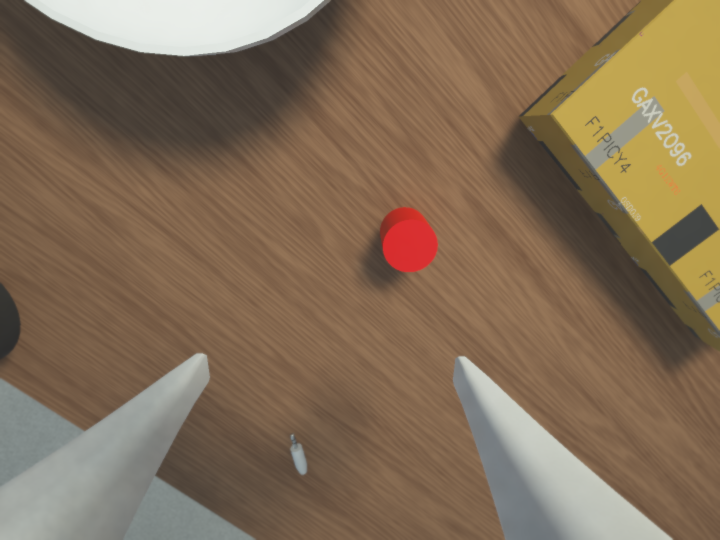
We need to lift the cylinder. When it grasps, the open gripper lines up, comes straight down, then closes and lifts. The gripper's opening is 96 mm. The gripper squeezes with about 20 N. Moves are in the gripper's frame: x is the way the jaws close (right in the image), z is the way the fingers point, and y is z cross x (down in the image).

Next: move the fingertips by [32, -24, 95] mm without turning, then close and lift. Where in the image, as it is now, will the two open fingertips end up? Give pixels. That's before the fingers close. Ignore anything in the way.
[315, 240] and [475, 242]

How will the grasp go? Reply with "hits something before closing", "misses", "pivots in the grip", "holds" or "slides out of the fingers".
holds

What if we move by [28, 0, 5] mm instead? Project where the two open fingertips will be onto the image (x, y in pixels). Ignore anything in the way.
[281, 359] and [519, 362]

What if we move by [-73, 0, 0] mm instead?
[19, 364] and [266, 367]

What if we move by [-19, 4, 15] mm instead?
[179, 354] and [402, 357]

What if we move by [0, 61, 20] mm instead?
[238, 448] and [432, 450]
